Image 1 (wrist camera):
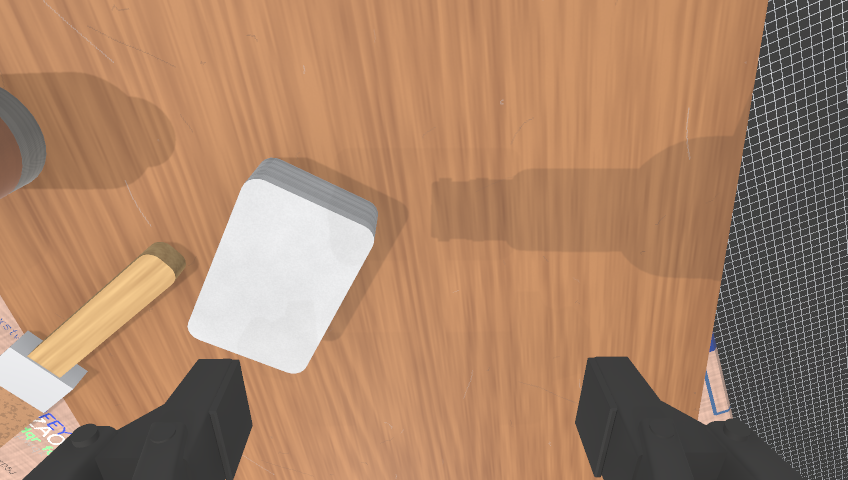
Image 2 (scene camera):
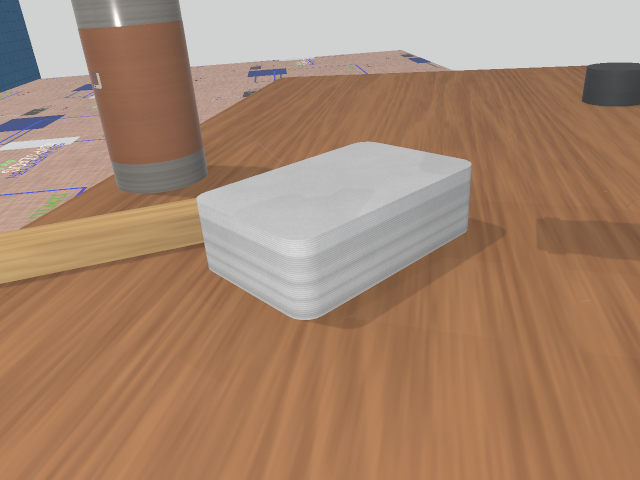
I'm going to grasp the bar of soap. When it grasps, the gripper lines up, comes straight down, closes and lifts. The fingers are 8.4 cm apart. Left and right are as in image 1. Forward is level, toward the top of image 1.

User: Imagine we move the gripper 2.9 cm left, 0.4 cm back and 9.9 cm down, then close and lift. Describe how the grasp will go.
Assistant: A finger hits the bar of soap on the way in.

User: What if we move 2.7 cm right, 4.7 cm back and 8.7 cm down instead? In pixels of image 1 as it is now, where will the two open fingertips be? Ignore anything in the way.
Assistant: (381, 328) and (569, 327)

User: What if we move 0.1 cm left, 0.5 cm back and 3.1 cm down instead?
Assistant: (274, 333) and (545, 332)

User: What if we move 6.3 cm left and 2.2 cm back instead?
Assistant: (22, 456) and (337, 453)

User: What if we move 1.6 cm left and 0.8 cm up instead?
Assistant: (170, 416) and (523, 414)
